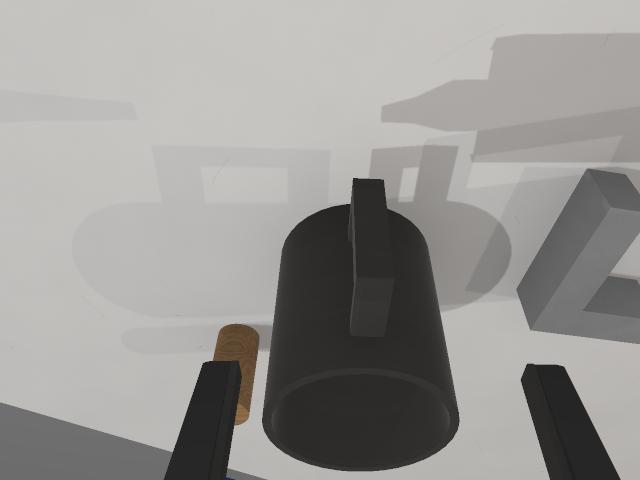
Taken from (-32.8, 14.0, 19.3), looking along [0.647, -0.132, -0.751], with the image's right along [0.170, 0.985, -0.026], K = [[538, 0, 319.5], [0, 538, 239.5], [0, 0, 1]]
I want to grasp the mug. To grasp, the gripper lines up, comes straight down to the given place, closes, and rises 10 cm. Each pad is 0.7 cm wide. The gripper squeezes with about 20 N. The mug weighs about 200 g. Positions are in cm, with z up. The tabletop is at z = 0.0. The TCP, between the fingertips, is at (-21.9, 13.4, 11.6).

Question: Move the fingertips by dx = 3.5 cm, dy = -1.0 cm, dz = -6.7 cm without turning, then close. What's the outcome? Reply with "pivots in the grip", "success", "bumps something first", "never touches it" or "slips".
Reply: success

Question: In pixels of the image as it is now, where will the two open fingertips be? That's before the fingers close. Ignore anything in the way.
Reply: (264, 275) and (443, 276)

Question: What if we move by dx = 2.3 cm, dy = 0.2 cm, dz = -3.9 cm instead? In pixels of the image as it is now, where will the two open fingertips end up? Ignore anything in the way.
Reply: (282, 307) and (493, 308)

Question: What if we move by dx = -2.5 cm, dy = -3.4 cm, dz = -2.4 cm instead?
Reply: (97, 239) and (364, 240)

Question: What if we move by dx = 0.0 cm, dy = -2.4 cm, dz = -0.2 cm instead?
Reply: (149, 368) and (420, 371)

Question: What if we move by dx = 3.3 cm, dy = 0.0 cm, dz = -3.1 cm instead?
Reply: (280, 346) and (490, 347)

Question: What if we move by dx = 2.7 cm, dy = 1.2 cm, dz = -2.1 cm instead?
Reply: (311, 359) and (539, 361)

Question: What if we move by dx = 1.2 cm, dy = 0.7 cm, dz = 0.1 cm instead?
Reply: (278, 397) and (548, 400)

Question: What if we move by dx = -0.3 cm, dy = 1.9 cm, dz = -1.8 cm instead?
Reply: (318, 297) and (583, 299)
